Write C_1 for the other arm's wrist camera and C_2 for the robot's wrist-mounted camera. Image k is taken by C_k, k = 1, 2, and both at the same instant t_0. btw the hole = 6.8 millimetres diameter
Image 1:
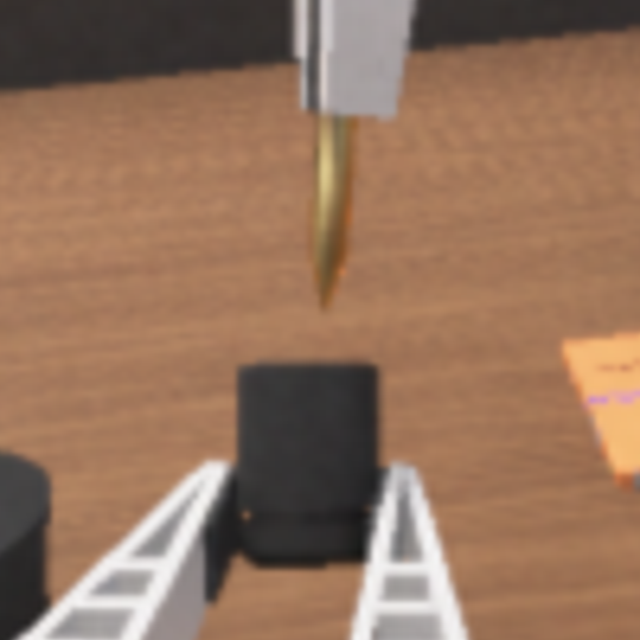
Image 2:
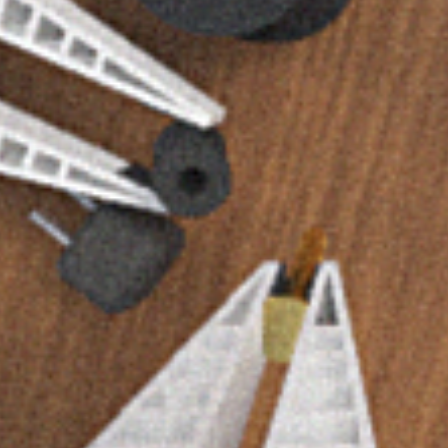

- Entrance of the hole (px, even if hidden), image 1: (308, 366)
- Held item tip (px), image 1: (324, 311)
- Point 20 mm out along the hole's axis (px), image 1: (308, 204)
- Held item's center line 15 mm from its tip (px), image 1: (331, 204)
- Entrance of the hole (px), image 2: (192, 181)
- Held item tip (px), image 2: (318, 226)
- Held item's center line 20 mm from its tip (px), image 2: (306, 263)
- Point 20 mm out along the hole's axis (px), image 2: (194, 213)
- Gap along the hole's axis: 0.0098 m
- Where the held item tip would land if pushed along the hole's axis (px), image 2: (312, 210)
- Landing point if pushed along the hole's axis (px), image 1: (325, 381)

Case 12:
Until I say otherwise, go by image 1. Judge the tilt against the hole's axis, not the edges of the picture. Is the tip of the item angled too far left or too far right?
Too far left

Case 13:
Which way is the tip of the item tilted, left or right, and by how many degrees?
Left, 4 degrees

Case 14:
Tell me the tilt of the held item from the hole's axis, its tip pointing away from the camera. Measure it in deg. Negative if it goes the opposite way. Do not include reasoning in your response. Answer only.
14

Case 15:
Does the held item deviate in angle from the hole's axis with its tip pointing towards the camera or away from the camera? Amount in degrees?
14° away

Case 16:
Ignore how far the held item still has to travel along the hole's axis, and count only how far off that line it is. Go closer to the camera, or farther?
Closer.

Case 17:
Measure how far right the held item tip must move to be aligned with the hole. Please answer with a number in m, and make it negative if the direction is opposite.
-0.0021

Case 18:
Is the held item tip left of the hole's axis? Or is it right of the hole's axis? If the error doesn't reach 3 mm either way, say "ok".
ok
